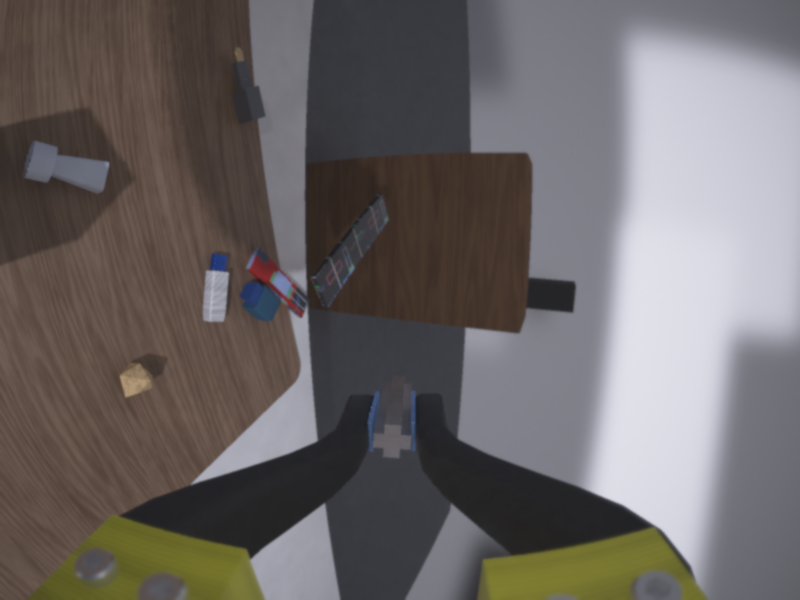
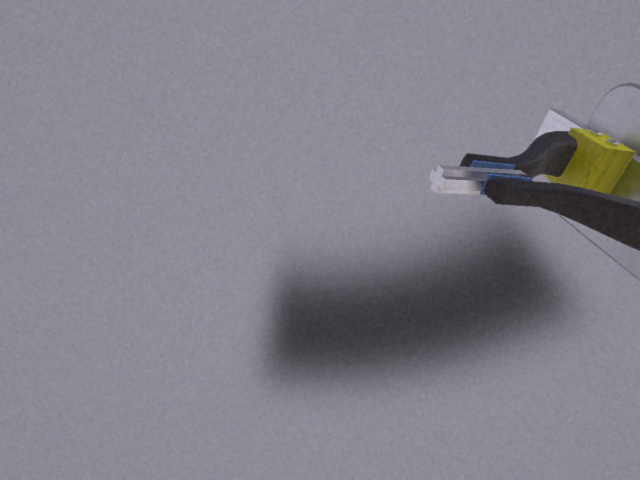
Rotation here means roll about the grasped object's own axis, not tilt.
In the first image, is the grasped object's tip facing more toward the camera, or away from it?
away
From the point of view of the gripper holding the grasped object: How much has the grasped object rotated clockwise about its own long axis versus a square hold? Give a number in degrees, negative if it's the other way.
5
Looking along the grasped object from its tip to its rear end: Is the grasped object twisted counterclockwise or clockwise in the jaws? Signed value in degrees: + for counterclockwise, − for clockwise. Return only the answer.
5
